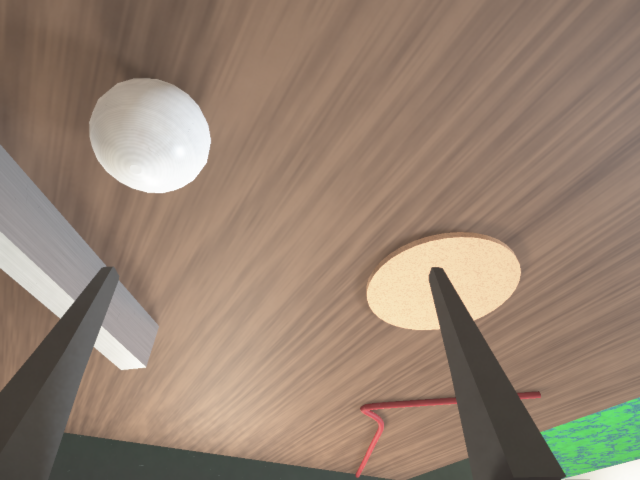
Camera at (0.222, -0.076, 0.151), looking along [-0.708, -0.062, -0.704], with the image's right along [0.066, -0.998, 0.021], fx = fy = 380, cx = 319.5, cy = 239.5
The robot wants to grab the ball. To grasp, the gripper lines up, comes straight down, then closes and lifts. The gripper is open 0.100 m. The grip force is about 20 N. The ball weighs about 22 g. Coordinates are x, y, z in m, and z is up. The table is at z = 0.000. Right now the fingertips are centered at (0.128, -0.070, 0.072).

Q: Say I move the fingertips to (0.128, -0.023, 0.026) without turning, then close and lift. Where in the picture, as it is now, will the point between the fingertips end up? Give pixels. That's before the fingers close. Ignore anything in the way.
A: (164, 179)

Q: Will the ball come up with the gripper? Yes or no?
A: No
